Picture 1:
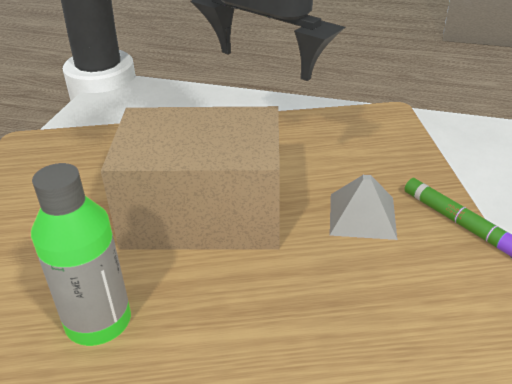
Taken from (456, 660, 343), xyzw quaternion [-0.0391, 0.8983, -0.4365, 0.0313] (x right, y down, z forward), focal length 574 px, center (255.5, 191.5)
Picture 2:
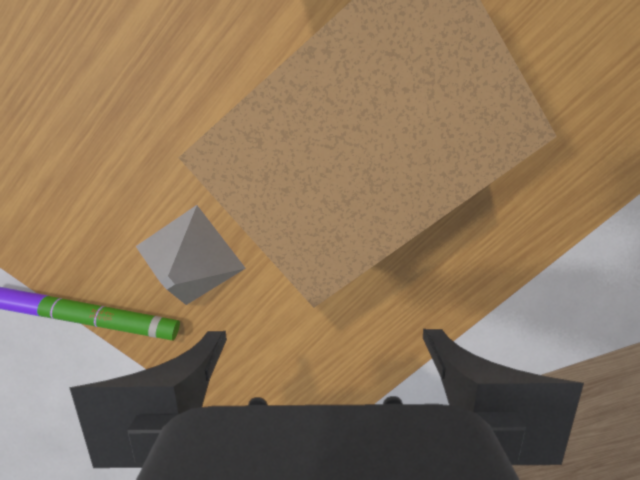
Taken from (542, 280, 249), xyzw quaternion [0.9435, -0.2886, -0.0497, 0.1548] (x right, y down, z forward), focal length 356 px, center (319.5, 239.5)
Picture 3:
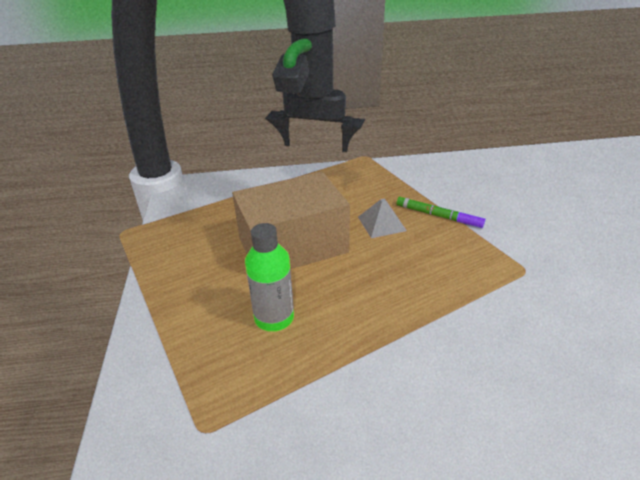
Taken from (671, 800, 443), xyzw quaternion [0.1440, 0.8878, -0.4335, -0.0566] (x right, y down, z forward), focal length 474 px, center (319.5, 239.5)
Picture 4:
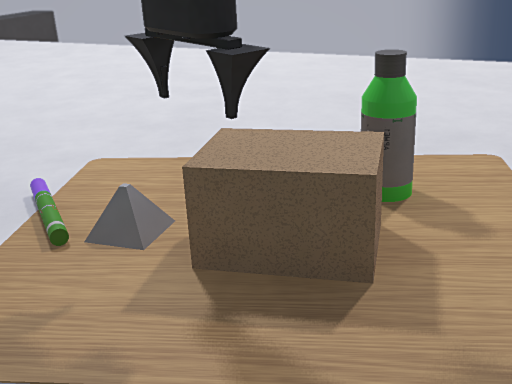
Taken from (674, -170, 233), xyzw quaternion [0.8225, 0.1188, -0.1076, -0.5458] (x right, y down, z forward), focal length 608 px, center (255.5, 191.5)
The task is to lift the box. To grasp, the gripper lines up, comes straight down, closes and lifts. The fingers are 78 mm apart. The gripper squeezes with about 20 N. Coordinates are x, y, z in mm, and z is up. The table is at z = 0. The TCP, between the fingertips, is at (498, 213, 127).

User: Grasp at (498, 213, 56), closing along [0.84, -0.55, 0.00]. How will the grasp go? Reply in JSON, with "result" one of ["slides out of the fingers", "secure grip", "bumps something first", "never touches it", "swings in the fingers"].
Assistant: {"result": "slides out of the fingers"}
